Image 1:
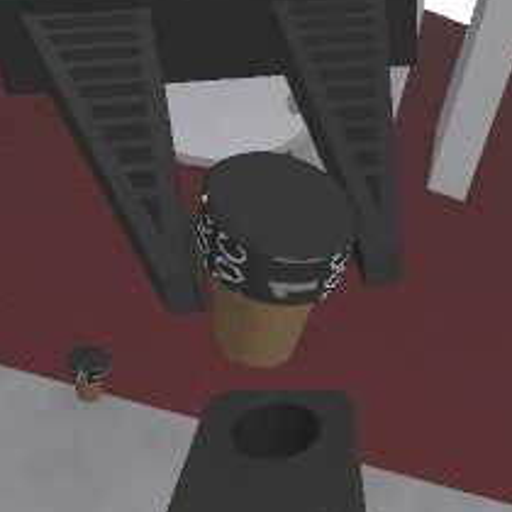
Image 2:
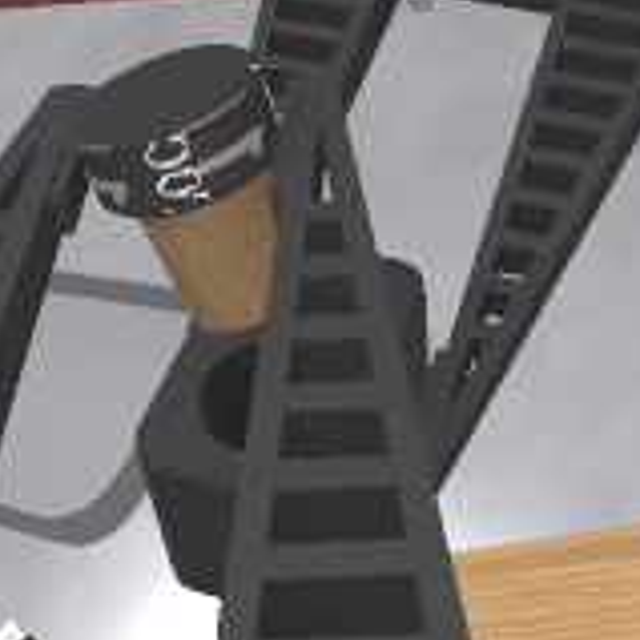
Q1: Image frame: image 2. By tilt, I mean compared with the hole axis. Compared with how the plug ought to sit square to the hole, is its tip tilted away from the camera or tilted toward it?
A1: Toward it

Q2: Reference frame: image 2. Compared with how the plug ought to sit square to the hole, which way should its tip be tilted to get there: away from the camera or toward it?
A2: Away from the camera

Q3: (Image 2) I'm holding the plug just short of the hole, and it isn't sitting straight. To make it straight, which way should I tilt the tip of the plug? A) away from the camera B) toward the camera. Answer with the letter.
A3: A

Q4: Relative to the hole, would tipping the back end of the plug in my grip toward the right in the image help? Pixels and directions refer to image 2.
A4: Yes

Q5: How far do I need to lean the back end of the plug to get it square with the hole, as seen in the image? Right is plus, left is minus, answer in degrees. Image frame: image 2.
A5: 10°

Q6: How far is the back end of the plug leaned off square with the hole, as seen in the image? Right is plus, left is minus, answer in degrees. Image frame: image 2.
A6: -10°
